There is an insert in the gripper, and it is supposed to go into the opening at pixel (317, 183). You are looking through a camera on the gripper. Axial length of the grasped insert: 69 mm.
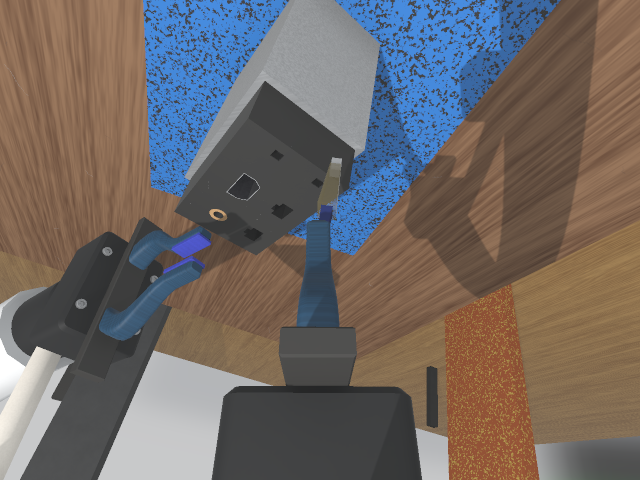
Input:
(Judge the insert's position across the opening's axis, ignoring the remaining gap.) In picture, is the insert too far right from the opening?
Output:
Yes

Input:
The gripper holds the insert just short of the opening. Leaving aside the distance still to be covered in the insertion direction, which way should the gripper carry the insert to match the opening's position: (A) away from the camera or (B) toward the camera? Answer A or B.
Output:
A

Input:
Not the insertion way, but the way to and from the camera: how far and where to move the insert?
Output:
19.2 mm farther from the camera
